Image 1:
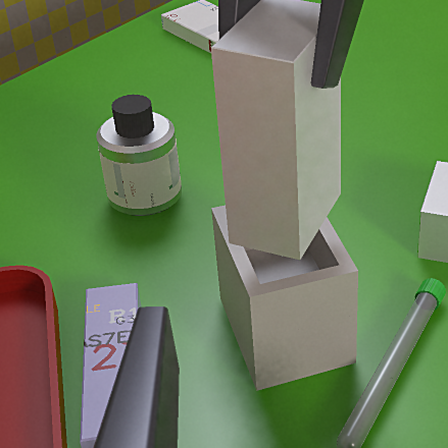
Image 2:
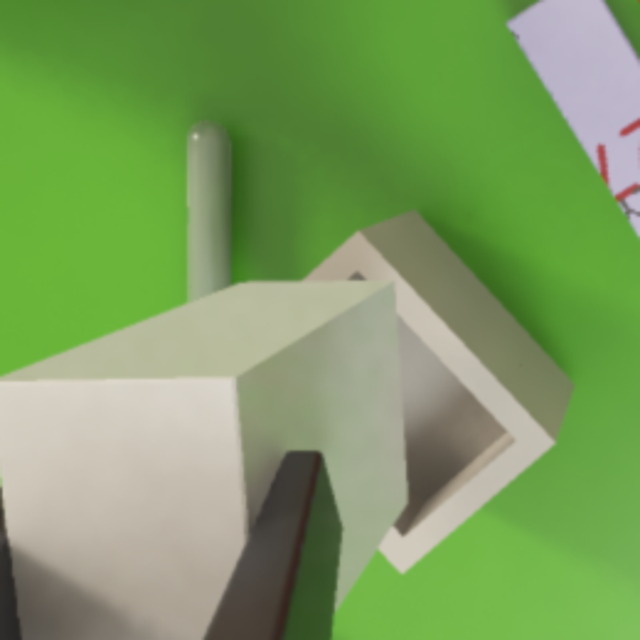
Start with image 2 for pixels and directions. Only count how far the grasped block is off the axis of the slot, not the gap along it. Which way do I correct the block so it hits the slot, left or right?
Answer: right
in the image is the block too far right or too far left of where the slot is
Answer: too far left
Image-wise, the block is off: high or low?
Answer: High
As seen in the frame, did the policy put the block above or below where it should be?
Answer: Above
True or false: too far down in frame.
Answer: False
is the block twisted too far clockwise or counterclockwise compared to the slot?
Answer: clockwise
